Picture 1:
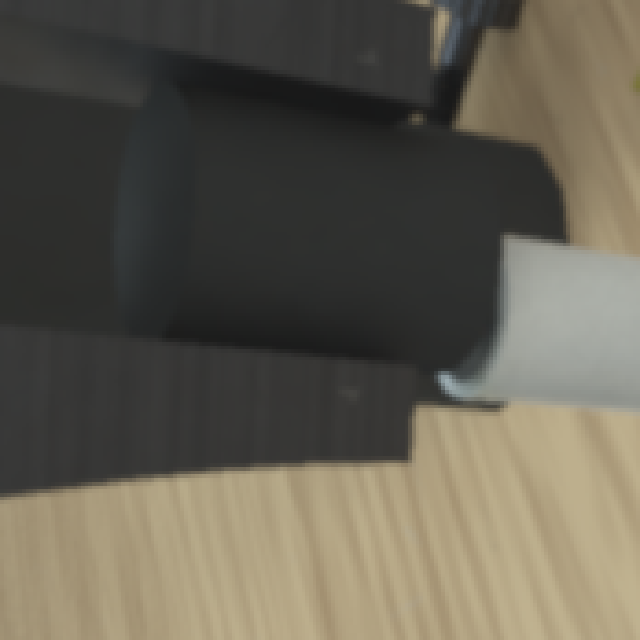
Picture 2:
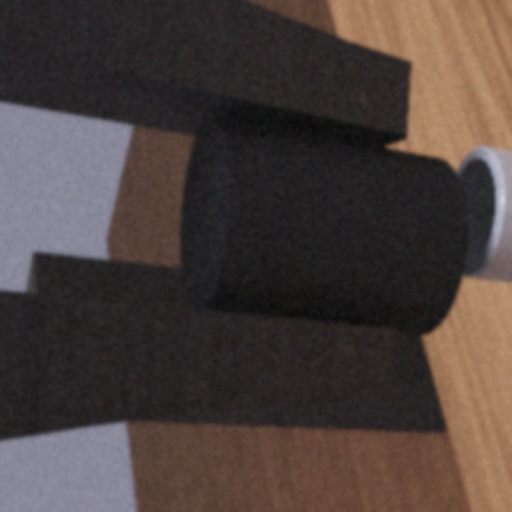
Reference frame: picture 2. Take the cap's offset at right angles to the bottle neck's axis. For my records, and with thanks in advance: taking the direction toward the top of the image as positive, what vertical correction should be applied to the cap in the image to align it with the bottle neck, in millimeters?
+3.9 mm
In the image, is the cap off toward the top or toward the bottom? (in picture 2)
Bottom
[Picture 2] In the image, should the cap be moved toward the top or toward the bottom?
Top
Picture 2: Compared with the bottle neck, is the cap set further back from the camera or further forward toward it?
Further back
